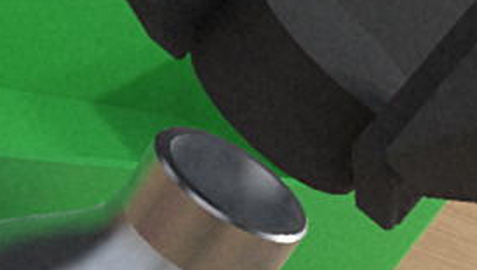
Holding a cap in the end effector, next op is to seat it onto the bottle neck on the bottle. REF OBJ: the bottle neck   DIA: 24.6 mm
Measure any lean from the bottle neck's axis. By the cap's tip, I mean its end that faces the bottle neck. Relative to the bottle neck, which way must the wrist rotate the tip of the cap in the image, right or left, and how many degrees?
Right, 9.2 degrees

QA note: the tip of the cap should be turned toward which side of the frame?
Right

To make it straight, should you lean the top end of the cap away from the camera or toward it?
away
